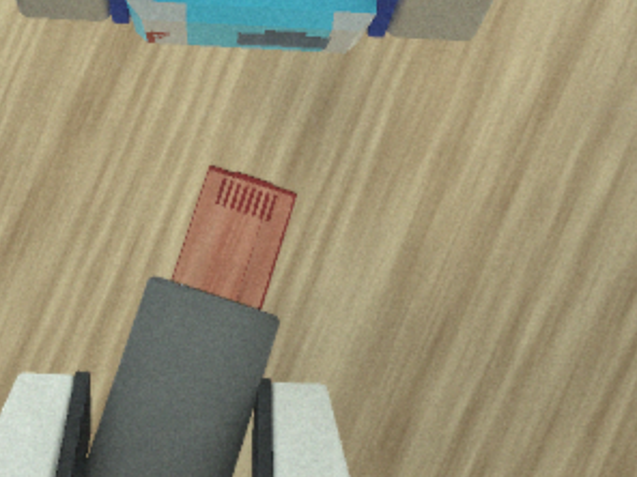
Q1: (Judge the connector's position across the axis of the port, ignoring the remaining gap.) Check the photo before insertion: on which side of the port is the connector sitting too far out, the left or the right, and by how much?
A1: The left, 3.1 mm
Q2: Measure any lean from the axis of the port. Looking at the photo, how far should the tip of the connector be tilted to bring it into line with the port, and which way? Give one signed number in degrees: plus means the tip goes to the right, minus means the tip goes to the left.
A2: -15°
